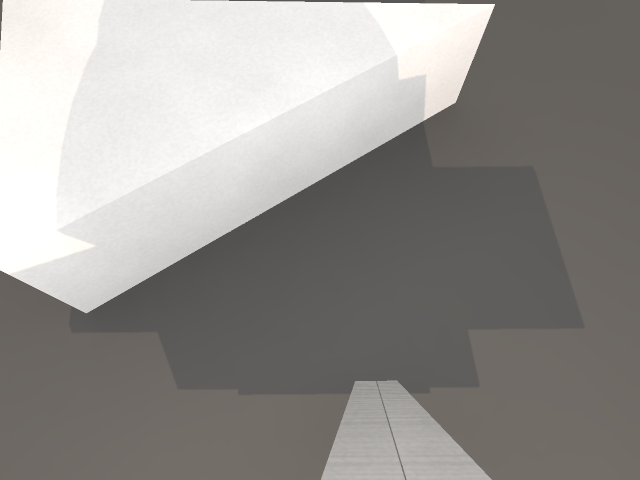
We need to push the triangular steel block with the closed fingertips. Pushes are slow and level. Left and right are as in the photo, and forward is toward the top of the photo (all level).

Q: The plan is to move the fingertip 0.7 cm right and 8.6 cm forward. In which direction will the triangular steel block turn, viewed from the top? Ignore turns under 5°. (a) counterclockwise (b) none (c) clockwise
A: a

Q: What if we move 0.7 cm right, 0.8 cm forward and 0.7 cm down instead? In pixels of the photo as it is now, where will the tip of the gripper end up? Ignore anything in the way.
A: [401, 359]

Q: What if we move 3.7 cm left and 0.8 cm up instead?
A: [170, 391]
